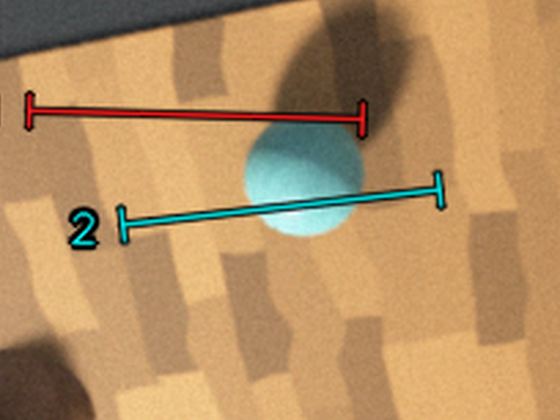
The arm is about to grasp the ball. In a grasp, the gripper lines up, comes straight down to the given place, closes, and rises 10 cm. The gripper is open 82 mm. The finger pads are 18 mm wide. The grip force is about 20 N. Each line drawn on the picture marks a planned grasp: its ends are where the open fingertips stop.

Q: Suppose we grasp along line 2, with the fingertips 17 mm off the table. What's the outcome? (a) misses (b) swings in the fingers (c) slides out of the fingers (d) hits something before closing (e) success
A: e
